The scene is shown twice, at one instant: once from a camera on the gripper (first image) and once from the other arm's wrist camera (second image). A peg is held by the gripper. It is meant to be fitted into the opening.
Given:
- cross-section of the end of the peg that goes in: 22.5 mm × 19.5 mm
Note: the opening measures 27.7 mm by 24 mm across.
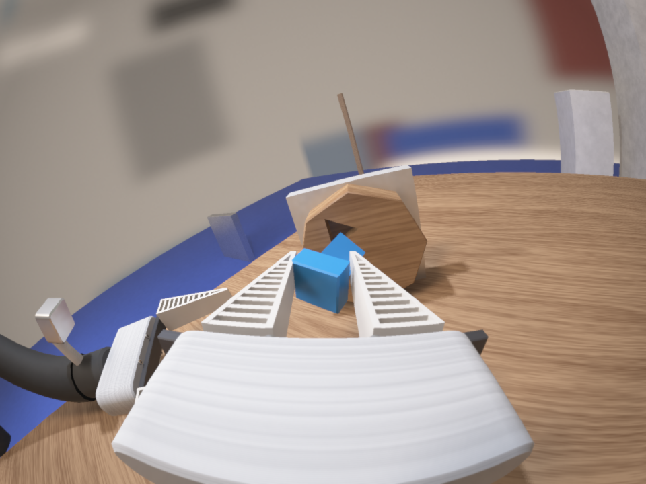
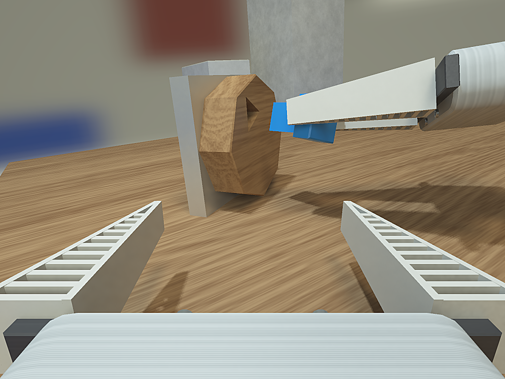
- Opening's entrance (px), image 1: (338, 232)
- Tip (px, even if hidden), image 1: (349, 247)
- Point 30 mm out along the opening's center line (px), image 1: (337, 250)
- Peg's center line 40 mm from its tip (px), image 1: (322, 279)
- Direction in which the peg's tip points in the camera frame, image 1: [0.48, -0.47, 0.74]
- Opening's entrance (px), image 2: (251, 113)
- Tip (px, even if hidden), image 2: (275, 118)
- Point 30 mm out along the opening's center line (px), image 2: (285, 112)
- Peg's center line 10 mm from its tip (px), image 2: (284, 118)
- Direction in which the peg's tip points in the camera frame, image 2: [-0.65, -0.20, 0.73]
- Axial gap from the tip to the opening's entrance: 18.6 mm
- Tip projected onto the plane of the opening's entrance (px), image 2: (255, 118)
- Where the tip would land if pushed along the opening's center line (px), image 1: (349, 236)

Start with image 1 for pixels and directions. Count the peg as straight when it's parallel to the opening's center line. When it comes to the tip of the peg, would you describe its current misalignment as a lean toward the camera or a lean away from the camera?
Toward

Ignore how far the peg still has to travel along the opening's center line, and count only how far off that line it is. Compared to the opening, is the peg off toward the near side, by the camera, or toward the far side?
Toward the far side, 2.6 mm.

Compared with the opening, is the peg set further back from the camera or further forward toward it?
Further back

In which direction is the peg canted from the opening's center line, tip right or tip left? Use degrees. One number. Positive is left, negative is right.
-23

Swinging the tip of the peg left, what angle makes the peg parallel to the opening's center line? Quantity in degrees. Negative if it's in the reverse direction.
23

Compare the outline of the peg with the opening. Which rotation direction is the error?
Clockwise

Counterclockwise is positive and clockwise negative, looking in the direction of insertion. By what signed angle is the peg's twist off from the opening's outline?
-17°

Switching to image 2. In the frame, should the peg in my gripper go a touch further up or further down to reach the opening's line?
up

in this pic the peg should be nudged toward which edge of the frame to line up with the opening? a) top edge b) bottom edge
a
